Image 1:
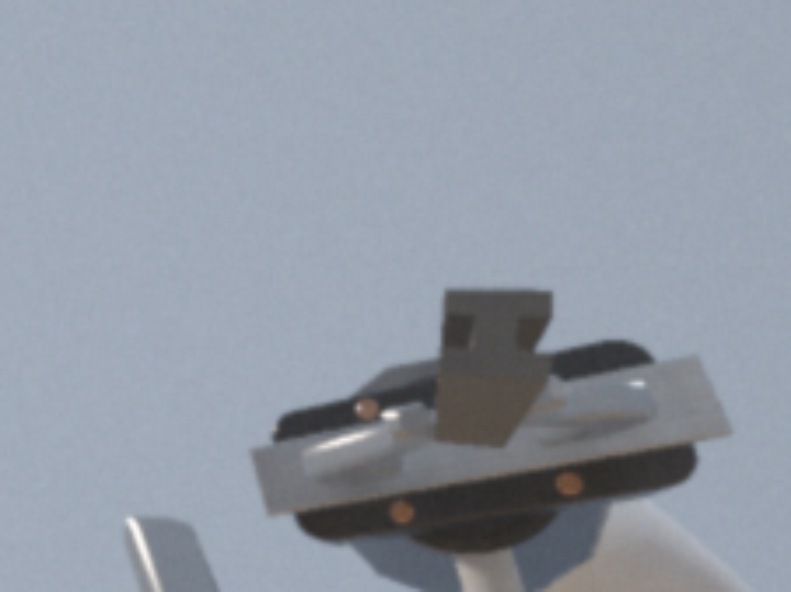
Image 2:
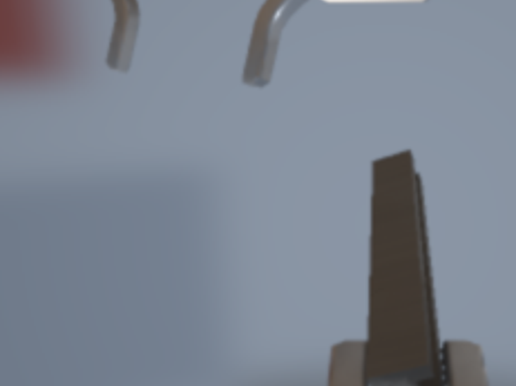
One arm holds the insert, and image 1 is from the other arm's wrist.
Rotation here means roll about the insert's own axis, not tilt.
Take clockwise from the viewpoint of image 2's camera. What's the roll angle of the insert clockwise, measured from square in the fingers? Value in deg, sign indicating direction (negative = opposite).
-20

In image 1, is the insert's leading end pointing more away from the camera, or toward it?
toward

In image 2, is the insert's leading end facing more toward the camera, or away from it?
away
